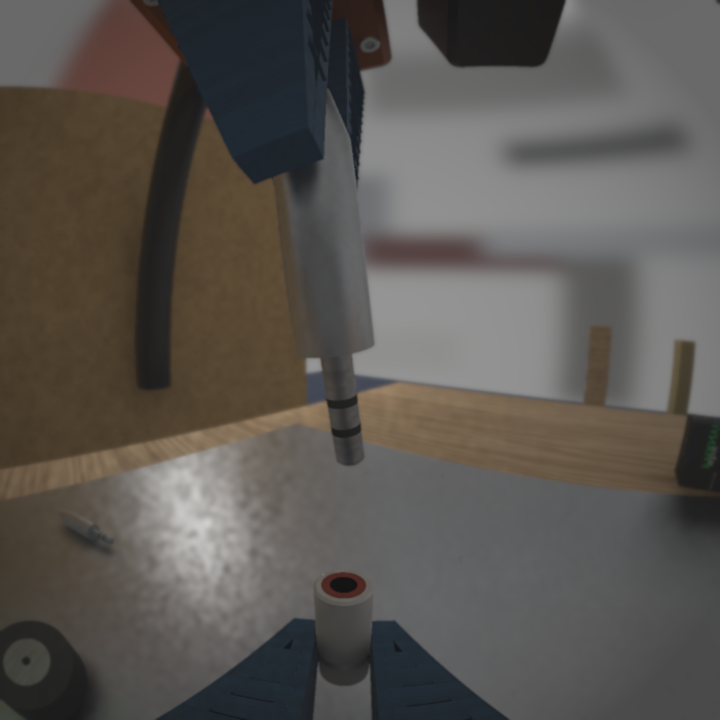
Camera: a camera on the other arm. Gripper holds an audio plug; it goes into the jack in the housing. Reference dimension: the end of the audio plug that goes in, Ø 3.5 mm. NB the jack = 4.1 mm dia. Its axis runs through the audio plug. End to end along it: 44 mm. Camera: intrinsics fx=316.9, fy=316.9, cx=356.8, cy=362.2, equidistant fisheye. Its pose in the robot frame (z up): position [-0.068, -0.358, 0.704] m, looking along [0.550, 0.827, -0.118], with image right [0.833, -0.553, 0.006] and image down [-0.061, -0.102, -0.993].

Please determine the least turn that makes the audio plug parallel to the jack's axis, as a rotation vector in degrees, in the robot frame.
[-8, 15, -1]
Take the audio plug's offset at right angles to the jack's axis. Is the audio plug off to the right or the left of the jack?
It's off to the right.
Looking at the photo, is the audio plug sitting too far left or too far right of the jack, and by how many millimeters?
Too far right, 0.8 mm
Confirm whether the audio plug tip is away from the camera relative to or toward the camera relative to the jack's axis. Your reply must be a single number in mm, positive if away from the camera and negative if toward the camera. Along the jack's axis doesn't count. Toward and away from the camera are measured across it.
-1.1
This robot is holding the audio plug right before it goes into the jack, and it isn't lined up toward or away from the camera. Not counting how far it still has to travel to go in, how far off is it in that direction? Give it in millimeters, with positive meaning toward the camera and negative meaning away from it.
+1.1 mm
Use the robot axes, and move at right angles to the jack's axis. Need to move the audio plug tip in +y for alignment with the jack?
yes
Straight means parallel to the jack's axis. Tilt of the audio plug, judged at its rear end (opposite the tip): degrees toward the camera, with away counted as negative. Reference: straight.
15°
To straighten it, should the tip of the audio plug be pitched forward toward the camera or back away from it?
The tip should be pitched forward toward the camera.
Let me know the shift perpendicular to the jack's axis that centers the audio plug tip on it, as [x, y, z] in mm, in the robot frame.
[-0.1, 1.4, -0.1]
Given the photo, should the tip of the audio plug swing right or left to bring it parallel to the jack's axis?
left
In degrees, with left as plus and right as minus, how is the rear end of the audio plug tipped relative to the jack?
+8°
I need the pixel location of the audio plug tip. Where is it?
[351, 461]
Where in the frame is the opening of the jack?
[343, 584]
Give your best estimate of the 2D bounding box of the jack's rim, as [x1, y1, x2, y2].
[329, 576, 357, 593]
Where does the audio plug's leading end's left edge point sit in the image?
[341, 462]
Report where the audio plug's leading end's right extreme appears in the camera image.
[361, 460]
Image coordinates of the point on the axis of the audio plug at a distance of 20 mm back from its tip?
[327, 292]
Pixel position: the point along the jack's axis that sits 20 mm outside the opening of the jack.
[344, 459]
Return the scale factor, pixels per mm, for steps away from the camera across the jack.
4.0
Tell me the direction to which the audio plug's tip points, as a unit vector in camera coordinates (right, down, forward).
[0.12, 0.96, 0.24]
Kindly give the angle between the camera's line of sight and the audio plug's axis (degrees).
58°
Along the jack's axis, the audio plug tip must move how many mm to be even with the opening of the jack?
20.1 mm
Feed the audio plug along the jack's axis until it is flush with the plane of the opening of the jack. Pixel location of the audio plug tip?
[349, 589]
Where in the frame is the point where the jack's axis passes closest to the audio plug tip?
[344, 458]
